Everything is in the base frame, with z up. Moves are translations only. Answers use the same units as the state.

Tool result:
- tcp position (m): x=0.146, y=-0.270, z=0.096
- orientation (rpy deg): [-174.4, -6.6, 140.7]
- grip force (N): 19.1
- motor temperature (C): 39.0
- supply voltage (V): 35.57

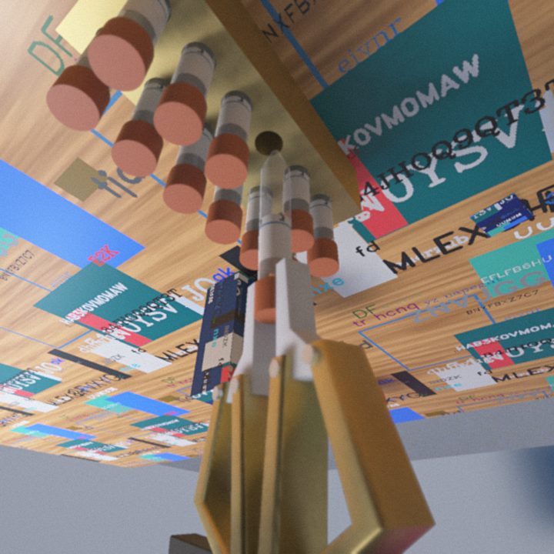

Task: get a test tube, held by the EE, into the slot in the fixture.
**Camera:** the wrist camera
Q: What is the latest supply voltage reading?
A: 35.57 V
